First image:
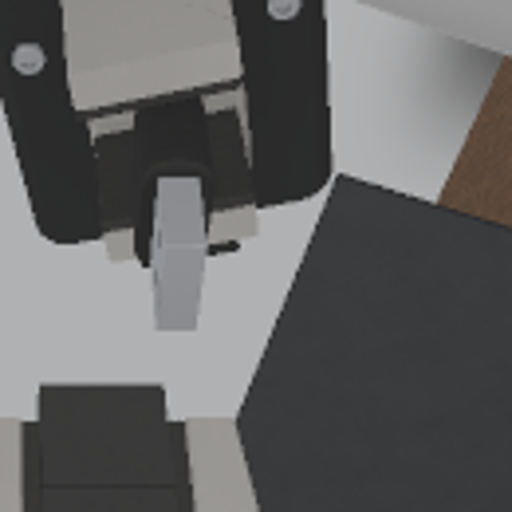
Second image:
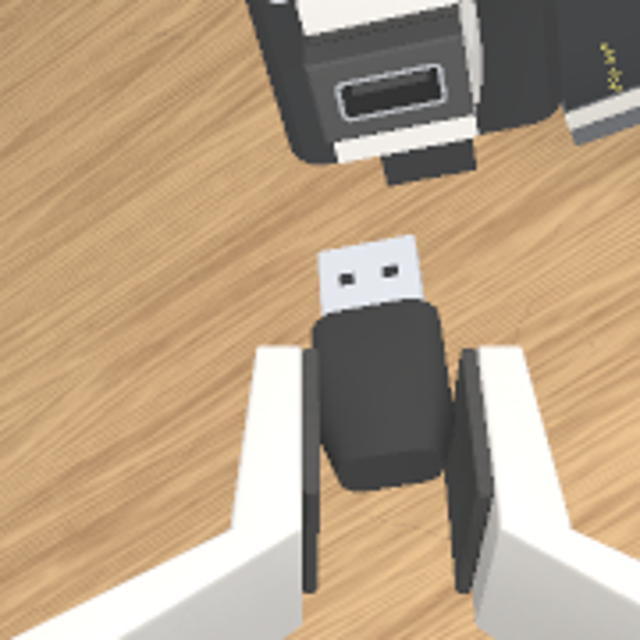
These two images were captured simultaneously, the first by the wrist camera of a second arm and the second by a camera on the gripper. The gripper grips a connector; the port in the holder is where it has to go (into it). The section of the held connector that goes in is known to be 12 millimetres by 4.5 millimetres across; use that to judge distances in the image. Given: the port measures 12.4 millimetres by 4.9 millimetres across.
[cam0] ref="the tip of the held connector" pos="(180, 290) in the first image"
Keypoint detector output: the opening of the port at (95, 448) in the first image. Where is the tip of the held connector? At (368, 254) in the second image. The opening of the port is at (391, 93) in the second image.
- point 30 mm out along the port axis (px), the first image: (82, 254)
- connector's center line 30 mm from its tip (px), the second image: (388, 451)
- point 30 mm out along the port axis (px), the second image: (404, 258)
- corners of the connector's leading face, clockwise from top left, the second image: (317, 251), (413, 232), (419, 258), (324, 276)
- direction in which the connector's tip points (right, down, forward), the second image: [-0.04, -0.80, 0.59]
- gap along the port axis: 18 mm
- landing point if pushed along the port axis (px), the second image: (363, 162)
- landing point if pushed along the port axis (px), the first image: (196, 412)
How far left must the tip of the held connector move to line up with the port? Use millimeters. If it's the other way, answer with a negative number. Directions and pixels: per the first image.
10
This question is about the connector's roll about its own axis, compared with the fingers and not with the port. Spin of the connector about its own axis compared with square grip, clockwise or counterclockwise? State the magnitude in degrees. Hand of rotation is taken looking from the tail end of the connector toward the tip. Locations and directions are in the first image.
counterclockwise, 13°
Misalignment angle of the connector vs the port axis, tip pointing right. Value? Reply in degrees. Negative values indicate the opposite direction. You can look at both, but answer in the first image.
-1
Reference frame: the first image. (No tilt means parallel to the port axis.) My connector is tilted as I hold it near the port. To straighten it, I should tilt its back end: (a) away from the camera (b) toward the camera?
b
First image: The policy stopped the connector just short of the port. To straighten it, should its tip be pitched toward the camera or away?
Its tip should be pitched away from the camera.
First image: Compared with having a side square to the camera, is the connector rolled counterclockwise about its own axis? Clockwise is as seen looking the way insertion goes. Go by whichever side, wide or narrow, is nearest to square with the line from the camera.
yes
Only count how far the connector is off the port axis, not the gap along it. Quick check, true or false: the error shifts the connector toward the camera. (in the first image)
True
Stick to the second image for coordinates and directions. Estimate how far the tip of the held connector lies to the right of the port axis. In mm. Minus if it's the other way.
-4
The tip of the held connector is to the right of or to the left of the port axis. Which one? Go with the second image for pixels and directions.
left
